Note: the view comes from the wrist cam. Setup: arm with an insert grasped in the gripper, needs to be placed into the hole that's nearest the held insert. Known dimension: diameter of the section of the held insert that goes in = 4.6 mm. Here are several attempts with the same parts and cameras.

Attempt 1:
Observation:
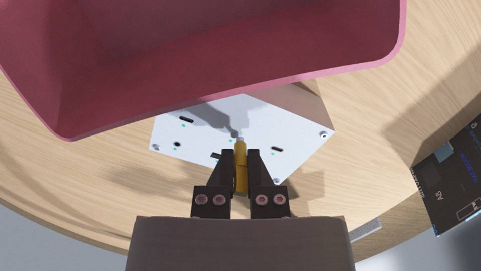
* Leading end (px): (240, 138)
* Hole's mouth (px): (234, 135)
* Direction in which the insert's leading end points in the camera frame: [-0.01, -0.73, 0.68]

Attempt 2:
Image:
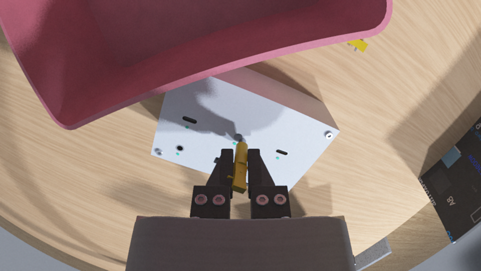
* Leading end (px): (242, 141)
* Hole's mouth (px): (238, 137)
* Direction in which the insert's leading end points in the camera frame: [0.06, -0.61, 0.79]

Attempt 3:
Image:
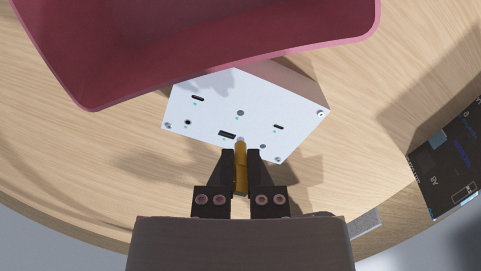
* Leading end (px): (240, 139)
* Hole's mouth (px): (240, 113)
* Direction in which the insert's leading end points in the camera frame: [0.00, -0.72, 0.69]

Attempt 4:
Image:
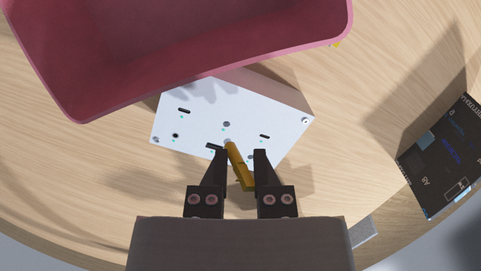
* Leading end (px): (227, 141)
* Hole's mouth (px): (226, 124)
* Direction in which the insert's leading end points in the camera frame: [-0.36, -0.62, 0.70]

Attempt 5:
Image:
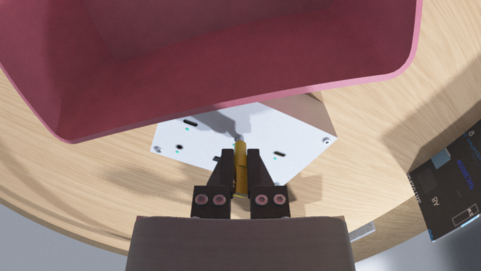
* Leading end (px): (240, 138)
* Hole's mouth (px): (238, 139)
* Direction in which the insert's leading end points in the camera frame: [-0.01, -0.76, 0.65]

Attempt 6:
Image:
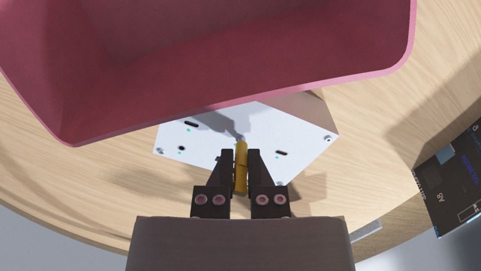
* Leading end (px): (241, 139)
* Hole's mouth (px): (239, 139)
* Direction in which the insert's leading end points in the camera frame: [0.04, -0.72, 0.69]

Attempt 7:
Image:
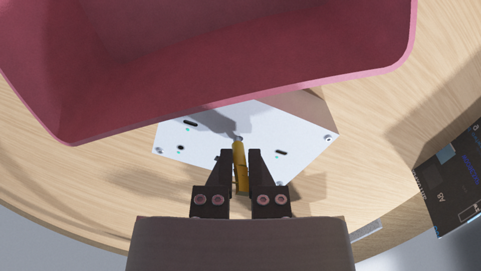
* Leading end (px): (236, 139)
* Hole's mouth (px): (238, 138)
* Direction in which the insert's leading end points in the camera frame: [-0.10, -0.72, 0.68]
